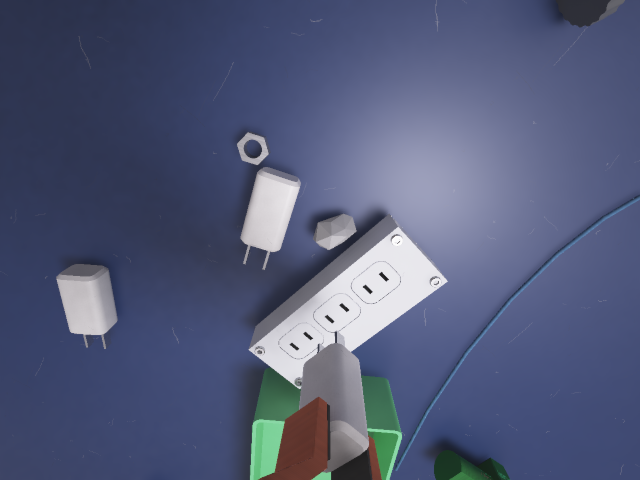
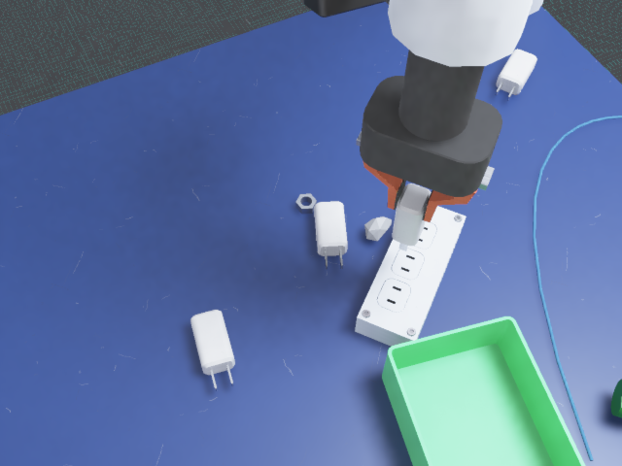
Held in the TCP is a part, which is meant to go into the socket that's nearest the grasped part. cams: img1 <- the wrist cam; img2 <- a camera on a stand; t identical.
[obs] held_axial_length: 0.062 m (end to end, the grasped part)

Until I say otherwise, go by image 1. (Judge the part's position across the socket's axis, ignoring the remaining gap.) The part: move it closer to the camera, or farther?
Farther
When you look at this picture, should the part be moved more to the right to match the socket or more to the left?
right
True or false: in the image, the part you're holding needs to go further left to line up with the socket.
False
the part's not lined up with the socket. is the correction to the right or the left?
to the right
